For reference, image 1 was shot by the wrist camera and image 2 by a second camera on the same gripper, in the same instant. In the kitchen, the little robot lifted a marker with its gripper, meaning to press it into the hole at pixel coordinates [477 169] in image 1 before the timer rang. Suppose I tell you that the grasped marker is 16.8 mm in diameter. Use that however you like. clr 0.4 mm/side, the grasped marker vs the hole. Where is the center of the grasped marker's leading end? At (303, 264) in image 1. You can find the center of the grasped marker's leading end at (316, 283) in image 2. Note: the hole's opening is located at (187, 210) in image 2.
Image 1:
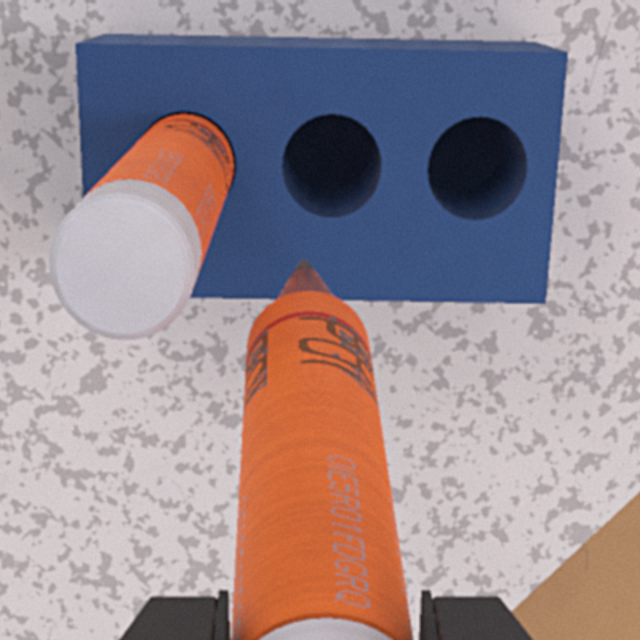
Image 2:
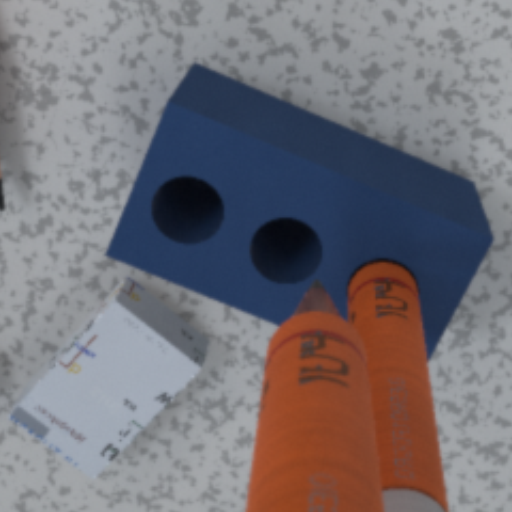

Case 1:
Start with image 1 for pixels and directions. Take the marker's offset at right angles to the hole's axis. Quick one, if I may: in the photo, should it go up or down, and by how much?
Up, 10.4 mm
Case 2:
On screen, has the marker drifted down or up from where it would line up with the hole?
Down
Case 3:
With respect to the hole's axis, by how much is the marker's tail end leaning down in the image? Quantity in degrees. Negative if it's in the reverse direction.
7.2
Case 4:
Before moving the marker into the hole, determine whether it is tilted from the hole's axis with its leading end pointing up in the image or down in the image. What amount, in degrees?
up, 7.2°
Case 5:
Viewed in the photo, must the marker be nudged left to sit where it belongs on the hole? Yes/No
No
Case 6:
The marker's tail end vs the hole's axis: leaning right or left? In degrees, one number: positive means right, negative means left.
1.0
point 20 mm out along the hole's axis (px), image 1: (490, 185)
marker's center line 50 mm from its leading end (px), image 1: (309, 388)
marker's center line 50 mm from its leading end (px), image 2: (315, 395)
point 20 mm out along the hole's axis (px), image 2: (172, 245)
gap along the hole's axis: 33.0 mm
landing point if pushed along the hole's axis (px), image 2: (321, 220)
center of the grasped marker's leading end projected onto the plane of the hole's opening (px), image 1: (304, 229)
